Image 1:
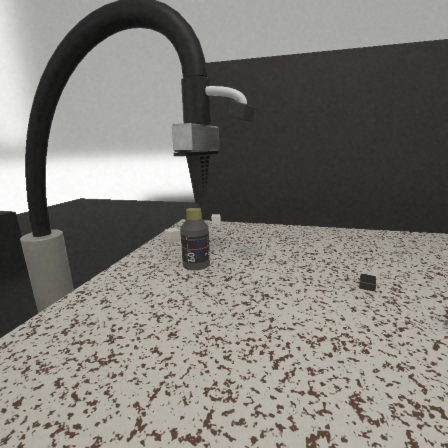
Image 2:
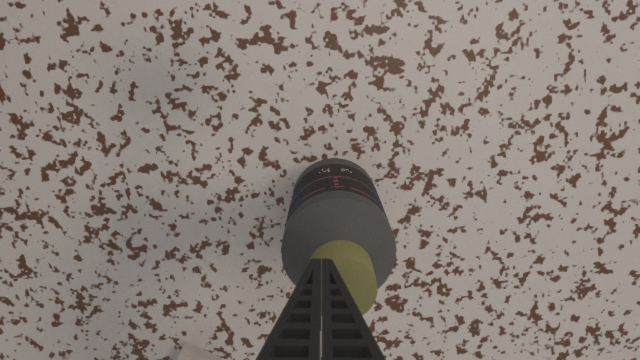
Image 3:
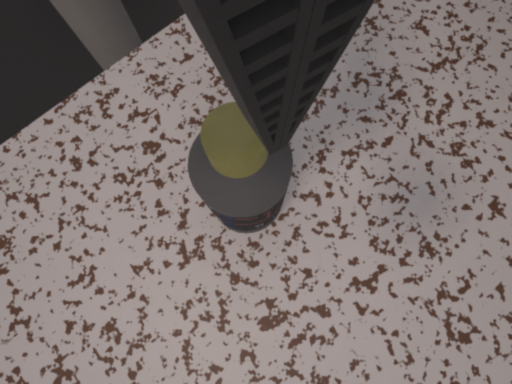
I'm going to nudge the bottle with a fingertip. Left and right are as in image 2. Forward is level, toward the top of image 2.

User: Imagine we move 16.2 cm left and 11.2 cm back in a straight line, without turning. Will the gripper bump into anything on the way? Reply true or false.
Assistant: false
